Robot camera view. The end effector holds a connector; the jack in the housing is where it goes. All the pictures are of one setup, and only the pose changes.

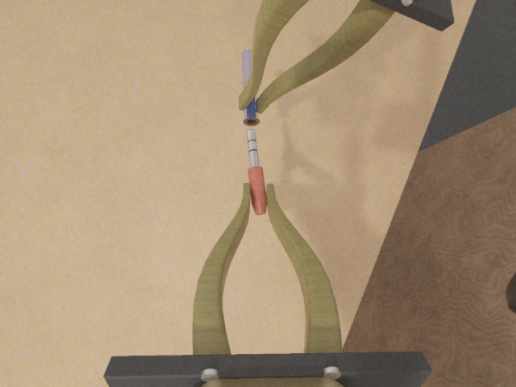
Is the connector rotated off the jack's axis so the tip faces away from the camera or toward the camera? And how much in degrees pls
3° away

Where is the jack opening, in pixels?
(251, 121)

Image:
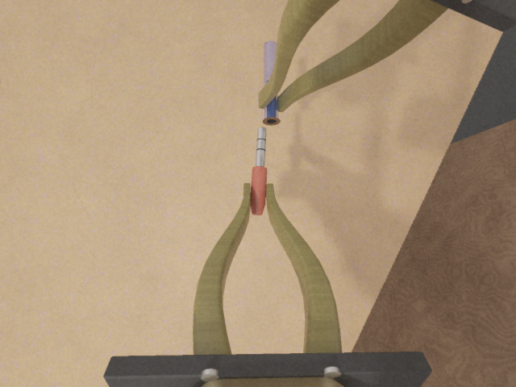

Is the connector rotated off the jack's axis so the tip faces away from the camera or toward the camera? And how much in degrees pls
2° away

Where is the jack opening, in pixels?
(271, 121)

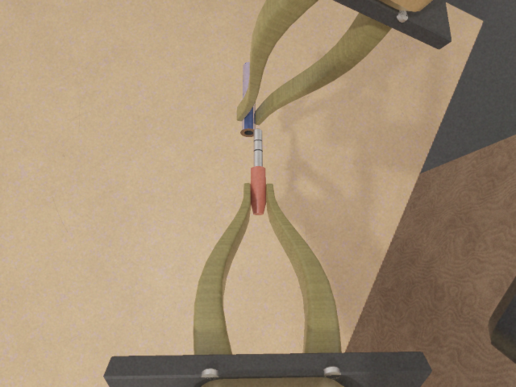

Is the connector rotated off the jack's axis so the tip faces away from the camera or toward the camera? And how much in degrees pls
0°

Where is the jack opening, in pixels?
(248, 132)

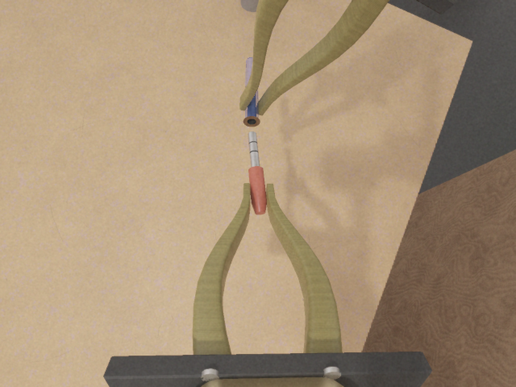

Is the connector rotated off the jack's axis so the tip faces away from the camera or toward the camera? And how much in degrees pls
1° toward

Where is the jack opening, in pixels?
(251, 121)

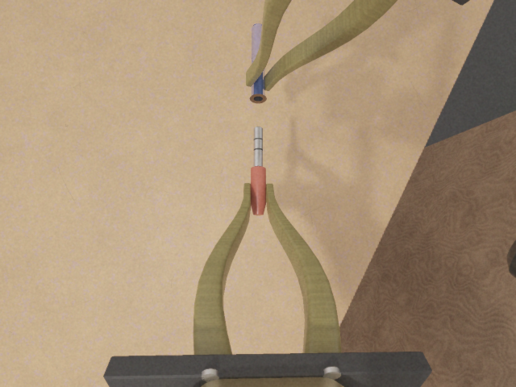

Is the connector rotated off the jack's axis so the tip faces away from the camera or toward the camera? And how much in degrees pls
0°

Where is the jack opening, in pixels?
(258, 98)

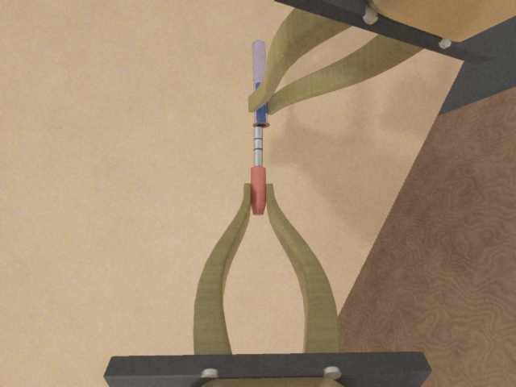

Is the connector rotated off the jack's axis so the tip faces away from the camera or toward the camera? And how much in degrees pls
7° away

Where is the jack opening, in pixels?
(261, 125)
